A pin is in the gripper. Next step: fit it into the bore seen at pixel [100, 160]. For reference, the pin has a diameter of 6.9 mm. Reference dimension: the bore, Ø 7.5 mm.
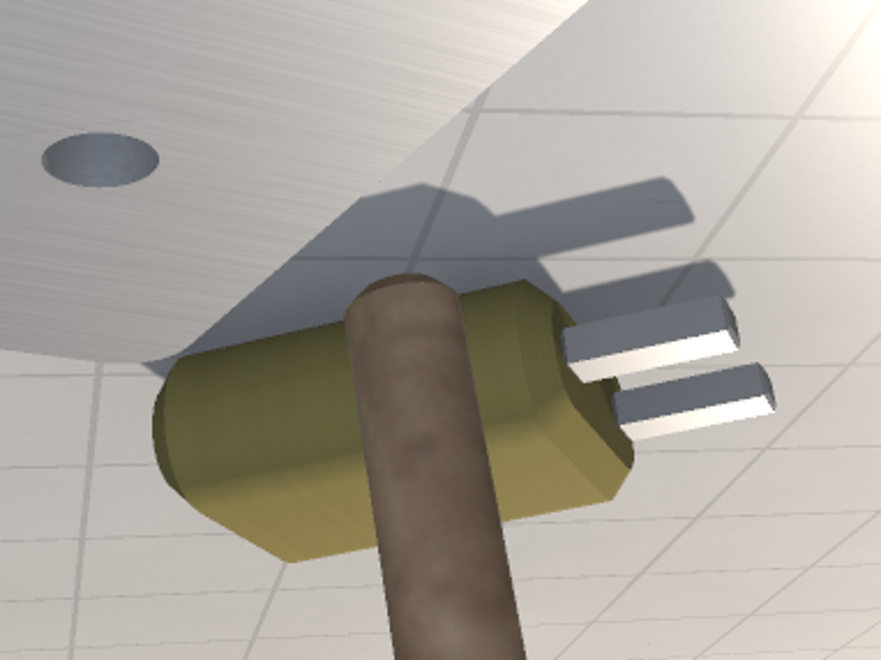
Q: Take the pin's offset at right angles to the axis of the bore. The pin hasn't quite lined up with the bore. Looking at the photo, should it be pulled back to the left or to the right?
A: It should be pulled back to the left.
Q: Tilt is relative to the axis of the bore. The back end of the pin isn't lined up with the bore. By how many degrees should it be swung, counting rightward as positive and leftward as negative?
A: -5°
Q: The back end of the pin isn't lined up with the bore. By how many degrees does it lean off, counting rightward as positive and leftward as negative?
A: +5°
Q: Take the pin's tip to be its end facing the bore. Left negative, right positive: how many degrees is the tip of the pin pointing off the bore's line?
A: -5°
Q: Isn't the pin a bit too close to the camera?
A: Yes
